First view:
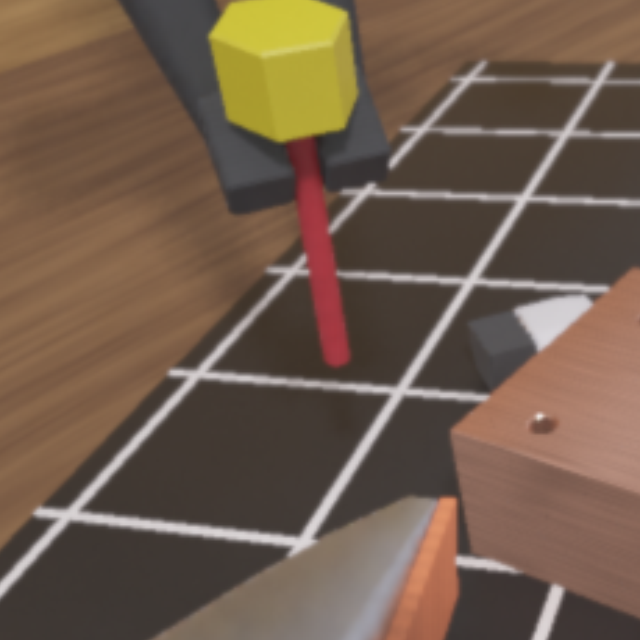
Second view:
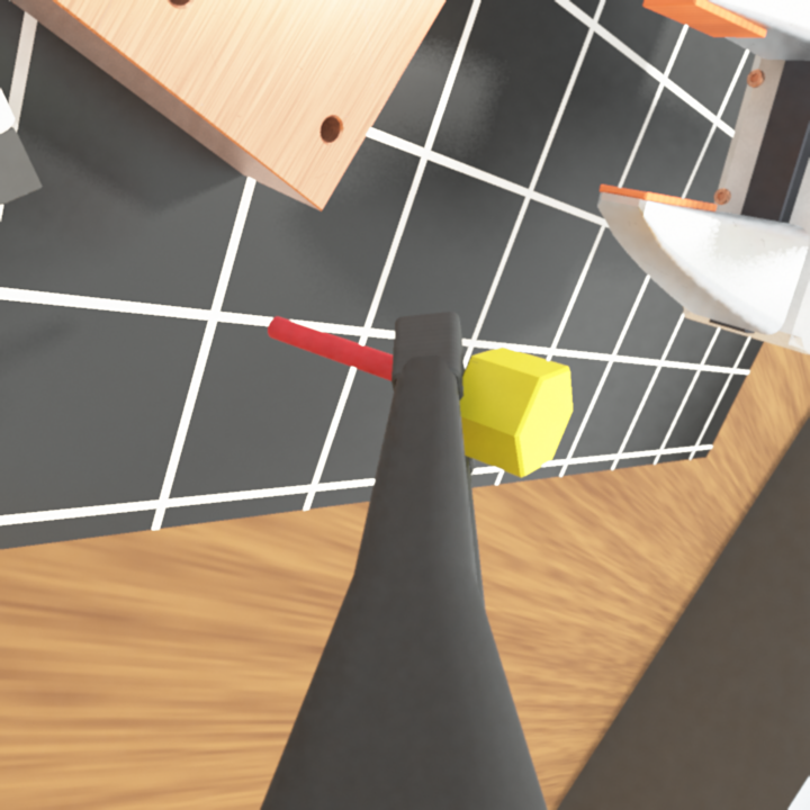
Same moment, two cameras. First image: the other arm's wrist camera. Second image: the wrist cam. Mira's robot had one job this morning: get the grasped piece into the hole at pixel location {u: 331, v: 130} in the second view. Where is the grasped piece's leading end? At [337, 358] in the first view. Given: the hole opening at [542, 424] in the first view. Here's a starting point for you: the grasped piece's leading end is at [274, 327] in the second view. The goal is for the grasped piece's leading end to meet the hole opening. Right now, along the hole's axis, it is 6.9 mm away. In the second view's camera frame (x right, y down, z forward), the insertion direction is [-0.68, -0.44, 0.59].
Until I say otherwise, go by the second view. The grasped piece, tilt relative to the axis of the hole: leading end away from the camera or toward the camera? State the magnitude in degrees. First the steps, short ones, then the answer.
If it were straight, the grasped piece would be seen about 42° from end-on
It's seen about 47° from end-on
Its rear end leans 47 - 42 = 5° away from the camera, so its leading end points toward the camera
Answer: Toward, 5°
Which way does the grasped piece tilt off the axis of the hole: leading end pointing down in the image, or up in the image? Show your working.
Leading end at [274, 327]
50 mm back along its center line: [481, 399]
If it were straight, that would be at [448, 439]
The difference has a component of 47.5 px up in the image
At about 5.9 px/mm, that's 47.5 / 5.9 = 8.1 mm
Its rear end leans asin(8.1 / 50) = 9° that way, so its leading end points down in the image
Answer: Down
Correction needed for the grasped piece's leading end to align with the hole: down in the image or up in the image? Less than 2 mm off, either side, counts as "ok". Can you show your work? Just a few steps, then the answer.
Leading end at [274, 327], hole at [331, 130]
Gap along the axis ≈ 6.9 mm
Pushed straight in, it lands at [255, 314]
Its miss has a component of 198.9 px down in the image
Scale that way ≈ 4.94 px/mm
Offset = 198.9 / 4.94 = 40.3 mm
Answer: Up
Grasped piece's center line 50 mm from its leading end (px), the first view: [293, 105]
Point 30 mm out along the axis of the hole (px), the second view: [436, 168]
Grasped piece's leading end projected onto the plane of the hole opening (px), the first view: [345, 389]
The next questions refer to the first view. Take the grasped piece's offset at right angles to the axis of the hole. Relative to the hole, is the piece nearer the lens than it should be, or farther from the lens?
Farther
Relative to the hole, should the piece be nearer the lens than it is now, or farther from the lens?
Nearer
